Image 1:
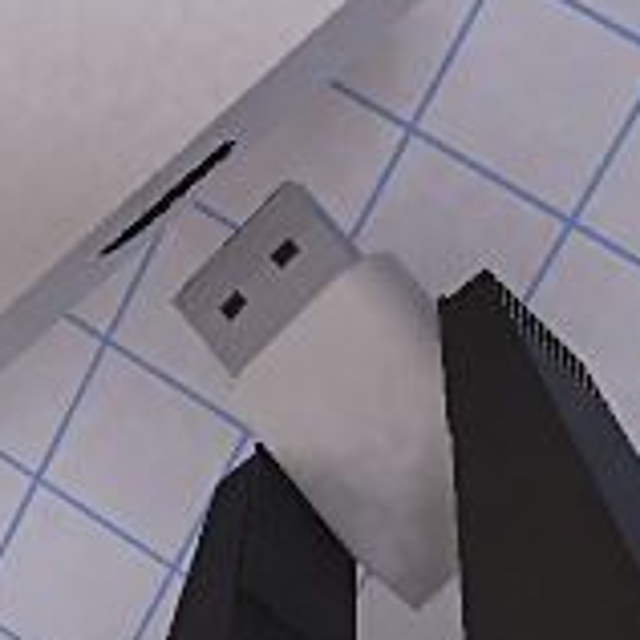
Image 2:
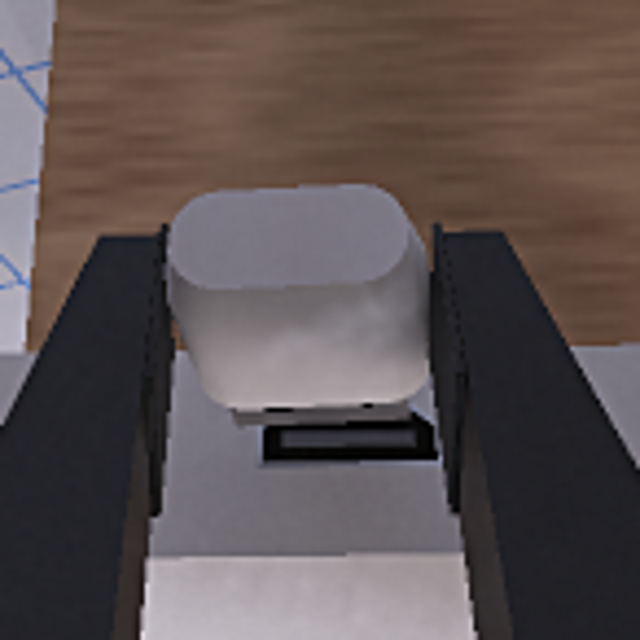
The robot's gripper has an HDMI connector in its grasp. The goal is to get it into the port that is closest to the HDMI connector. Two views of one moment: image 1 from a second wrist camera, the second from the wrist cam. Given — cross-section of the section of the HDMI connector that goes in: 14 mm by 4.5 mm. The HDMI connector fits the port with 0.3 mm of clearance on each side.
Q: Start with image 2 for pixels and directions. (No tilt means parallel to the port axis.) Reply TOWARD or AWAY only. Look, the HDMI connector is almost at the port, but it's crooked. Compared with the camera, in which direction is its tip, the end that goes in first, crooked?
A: AWAY

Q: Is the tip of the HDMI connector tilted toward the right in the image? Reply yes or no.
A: yes

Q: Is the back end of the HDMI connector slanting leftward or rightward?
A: It slants leftward.

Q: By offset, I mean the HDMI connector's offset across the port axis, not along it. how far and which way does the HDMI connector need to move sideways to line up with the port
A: 2.3 mm right
